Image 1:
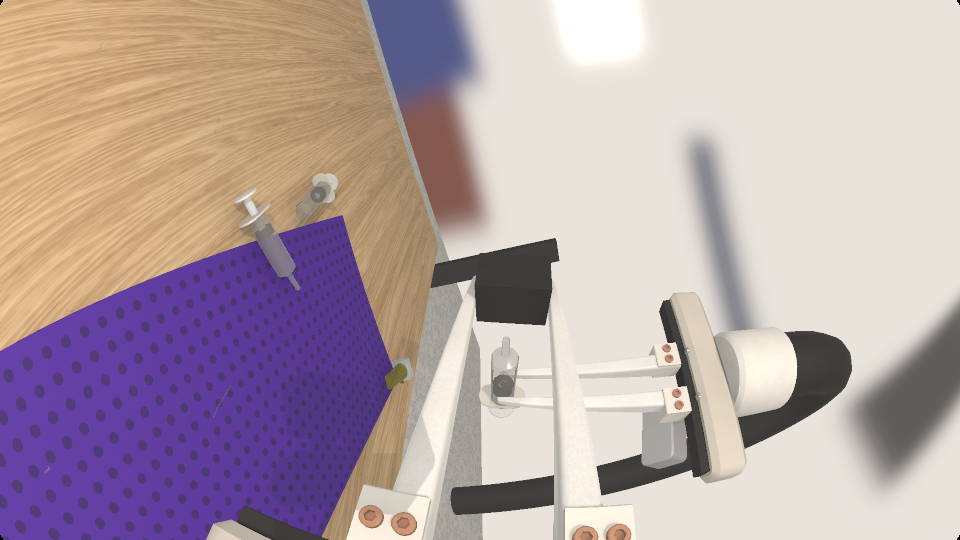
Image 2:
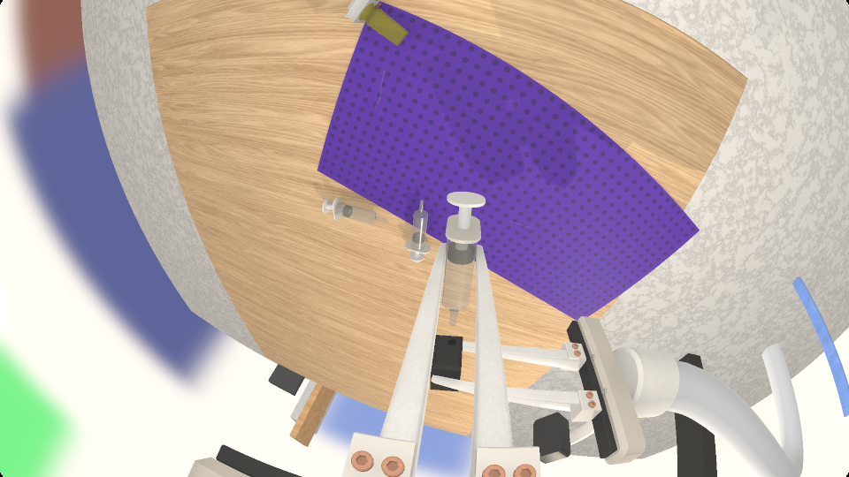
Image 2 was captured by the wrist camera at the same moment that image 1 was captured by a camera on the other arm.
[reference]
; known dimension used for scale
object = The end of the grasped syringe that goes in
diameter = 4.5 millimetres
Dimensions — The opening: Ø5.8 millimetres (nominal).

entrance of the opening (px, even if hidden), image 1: (496, 313)
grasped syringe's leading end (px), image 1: (506, 339)
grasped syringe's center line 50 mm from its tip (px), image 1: (503, 385)
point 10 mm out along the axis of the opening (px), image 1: (496, 326)
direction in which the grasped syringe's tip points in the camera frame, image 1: [-0.02, -0.74, -0.67]
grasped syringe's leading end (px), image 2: (452, 324)
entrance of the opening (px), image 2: (452, 342)
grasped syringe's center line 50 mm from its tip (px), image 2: (460, 254)
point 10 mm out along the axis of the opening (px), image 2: (453, 331)
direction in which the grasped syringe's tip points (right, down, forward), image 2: [-0.03, 0.89, 0.46]
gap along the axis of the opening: 21.6 mm
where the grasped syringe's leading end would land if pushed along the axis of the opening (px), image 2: (450, 348)
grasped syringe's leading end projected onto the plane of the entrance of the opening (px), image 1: (508, 313)
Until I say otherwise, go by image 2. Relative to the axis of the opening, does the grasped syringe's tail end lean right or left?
right
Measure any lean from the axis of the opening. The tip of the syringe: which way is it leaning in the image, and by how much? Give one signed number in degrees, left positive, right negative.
2°
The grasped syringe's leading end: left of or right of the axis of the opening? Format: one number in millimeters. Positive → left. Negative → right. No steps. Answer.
+0.6
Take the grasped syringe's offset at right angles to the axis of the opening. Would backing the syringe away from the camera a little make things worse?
No
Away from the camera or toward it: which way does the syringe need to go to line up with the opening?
away
